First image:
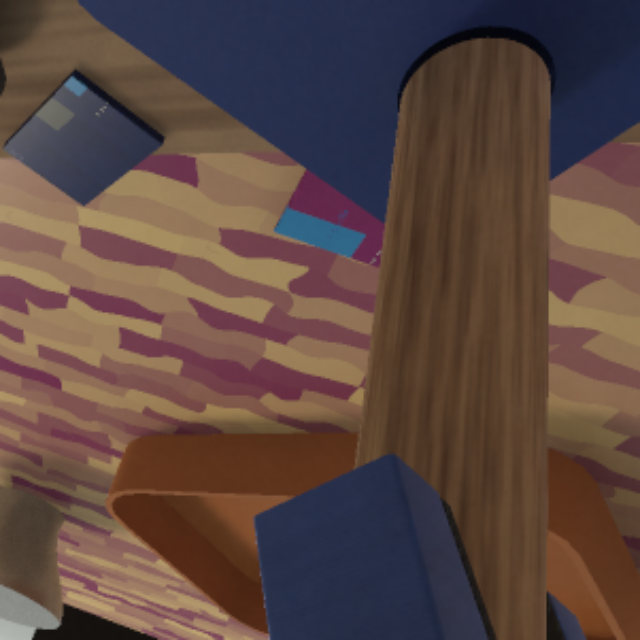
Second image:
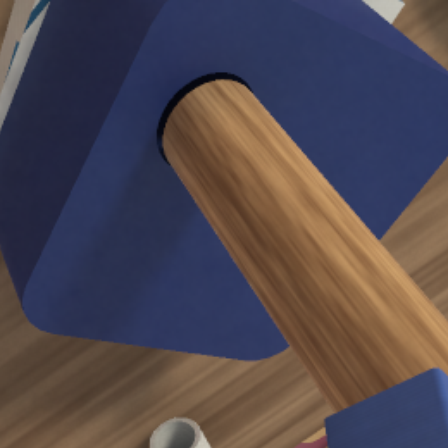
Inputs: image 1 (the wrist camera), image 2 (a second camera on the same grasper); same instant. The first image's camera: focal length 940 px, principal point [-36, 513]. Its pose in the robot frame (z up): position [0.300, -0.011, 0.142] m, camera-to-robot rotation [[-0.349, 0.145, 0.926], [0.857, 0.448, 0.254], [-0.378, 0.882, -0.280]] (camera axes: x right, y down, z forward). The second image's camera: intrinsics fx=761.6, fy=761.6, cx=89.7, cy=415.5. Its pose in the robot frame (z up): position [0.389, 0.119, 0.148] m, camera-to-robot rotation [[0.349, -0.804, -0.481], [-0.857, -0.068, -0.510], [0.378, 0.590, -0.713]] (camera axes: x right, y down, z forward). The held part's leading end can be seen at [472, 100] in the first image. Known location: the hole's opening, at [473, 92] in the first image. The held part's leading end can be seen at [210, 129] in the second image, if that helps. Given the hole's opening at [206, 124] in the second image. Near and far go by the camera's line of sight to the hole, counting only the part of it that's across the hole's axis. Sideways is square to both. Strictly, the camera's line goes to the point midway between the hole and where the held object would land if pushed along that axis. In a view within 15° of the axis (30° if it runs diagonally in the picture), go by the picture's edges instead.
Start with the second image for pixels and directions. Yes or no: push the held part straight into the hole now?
Yes. It's lined up and straight, so guide it straight in.
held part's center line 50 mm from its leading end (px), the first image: [449, 439]
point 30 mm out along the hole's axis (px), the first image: [460, 274]
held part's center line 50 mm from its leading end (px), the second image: [380, 356]
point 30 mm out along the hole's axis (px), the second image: [295, 242]
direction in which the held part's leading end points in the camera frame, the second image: [-0.30, -0.75, 0.60]
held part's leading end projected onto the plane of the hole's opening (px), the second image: [206, 124]
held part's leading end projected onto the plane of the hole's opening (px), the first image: [473, 92]
